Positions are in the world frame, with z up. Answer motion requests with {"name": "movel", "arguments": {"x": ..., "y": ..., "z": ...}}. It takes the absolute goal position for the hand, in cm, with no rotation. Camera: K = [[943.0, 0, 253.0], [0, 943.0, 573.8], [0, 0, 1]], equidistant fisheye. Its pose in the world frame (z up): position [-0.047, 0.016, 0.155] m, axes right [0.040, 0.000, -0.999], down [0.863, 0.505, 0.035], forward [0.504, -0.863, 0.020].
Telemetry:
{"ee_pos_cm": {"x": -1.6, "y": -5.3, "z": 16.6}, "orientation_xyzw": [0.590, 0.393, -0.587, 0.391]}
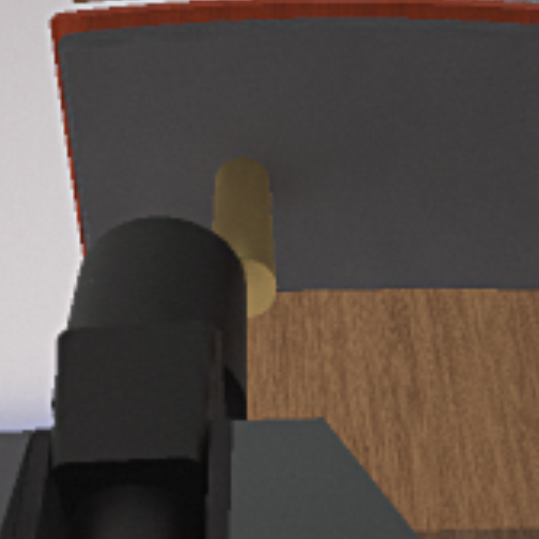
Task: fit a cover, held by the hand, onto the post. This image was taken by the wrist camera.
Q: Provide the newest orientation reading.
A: [0.590, 0.393, -0.587, 0.391]
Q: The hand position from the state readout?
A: {"x": -1.6, "y": -5.3, "z": 16.6}
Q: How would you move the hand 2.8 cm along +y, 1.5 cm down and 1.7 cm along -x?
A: {"name": "movel", "arguments": {"x": -3.3, "y": -2.5, "z": 15.1}}
